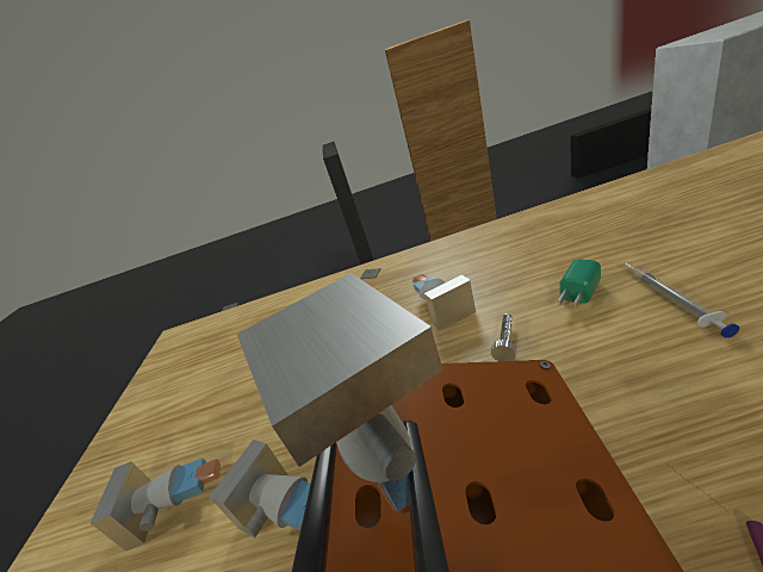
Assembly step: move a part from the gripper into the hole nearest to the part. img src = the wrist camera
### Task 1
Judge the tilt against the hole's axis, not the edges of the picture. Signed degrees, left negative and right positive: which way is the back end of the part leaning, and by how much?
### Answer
-14.4°
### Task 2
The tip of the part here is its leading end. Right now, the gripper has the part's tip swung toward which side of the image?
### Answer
Right
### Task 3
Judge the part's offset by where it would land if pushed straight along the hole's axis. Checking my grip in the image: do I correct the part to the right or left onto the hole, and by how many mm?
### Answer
Left, 11.3 mm
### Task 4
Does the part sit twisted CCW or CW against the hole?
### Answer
It sits twisted 28.8° CCW.
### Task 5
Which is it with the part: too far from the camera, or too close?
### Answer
Too close to the camera, 5.6 mm.
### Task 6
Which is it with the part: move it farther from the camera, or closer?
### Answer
Move it farther from the camera, 5.6 mm.
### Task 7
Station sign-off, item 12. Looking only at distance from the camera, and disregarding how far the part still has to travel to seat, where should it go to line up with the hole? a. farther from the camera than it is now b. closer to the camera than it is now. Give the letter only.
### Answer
a
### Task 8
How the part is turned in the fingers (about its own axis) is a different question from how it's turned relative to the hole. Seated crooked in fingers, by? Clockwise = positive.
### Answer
-28.8°
